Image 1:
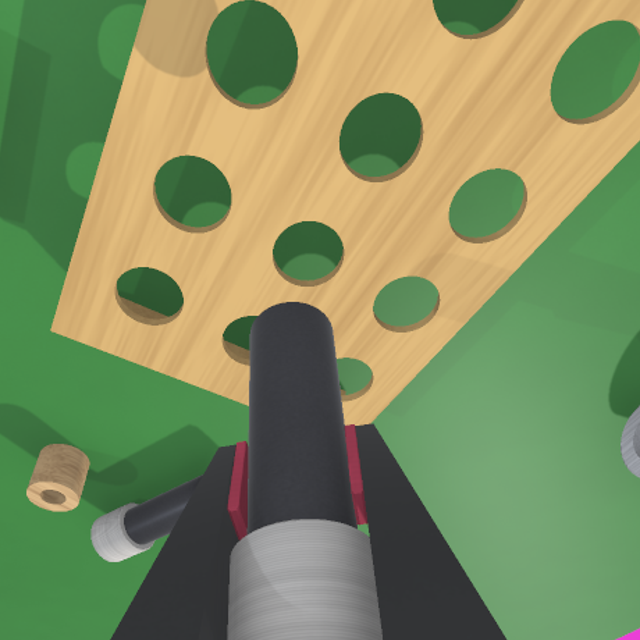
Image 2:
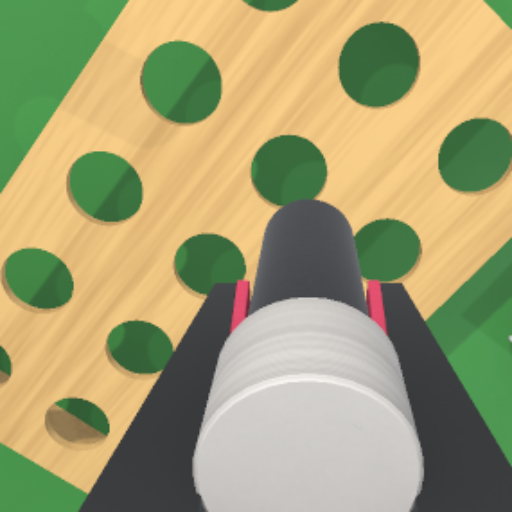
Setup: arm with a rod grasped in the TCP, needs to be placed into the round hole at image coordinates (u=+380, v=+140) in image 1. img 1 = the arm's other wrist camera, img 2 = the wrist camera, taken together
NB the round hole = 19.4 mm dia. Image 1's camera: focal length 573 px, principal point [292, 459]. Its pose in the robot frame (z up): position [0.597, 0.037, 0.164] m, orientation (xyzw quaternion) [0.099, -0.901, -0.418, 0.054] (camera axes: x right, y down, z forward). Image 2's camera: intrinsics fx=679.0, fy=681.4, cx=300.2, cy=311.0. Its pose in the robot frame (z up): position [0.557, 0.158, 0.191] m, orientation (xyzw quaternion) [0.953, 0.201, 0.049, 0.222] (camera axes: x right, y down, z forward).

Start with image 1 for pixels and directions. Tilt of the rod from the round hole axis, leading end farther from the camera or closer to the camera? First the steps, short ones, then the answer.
Leading end at [291, 331]
50 mm back along its center line: [301, 522]
If it were straight, that would be at [295, 517]
The difference has a component of 5.9 px farther from the camera
At about 3.44 px/mm, that's 5.9 / 3.44 = 1.7 mm
Its tail end leans asin(1.7 / 50) = 2° that way, so its leading end points closer to the camera
Final answer: Closer
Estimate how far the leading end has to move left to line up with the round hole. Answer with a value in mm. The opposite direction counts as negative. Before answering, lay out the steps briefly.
Leading end at [291, 331], round hole at [380, 140]
Gap along the axis ≈ 37.2 mm
Pushed straight in, it lands at [289, 244]
Its miss has a component of 103.6 px left
Scale that way ≈ 4.07 px/mm
Offset = 103.6 / 4.07 = 25.5 mm
Final answer: -25.5
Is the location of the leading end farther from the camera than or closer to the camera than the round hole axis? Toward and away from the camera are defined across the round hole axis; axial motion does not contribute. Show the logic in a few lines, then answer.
Image 1: leading end at [291, 331], round hole at [380, 140]
Image 2: leading end at [308, 241], round hole at [209, 267]
Let g be the gap along the axis, d the offset away from image 1's camera, and s the offset to the right in image 1
s ≈ -25.4 mm
In image 1 it looks 28.5 mm out along the axis: 0.38 g + 0.9 d + 0.2 s = 28.5
In image 2 it looks -11.0 mm out along the axis: 0.4 g - 0.87 d + 0.28 s = -11.0
Solving: g = 37.2 mm, d = 21.6 mm
Final answer: Farther
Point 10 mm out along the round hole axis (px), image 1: [386, 158]
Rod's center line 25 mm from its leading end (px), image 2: [308, 287]
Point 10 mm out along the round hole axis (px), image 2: [205, 282]
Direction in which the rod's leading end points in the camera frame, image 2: [0.01, -0.41, 0.91]
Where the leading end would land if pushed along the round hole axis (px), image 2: [306, 189]
